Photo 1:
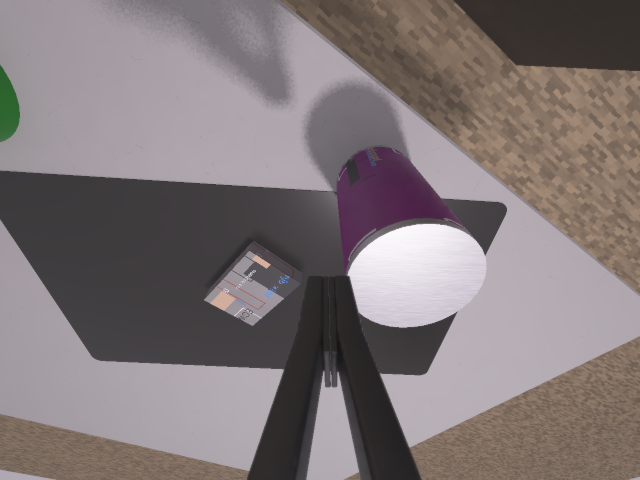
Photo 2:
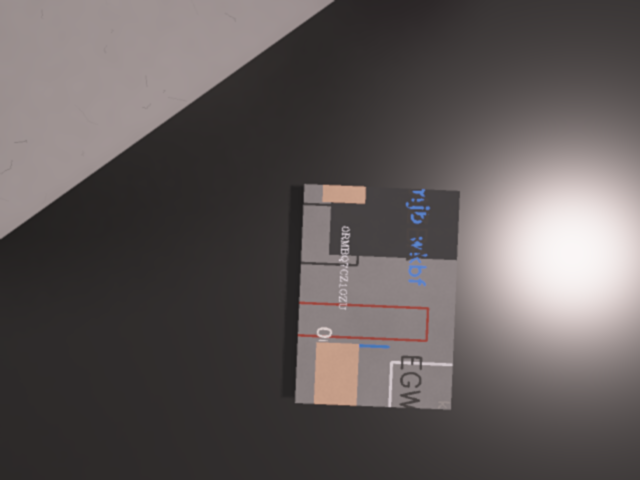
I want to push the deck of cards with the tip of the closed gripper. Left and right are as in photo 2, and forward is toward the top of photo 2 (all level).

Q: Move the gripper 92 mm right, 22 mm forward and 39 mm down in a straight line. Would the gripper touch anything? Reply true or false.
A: true
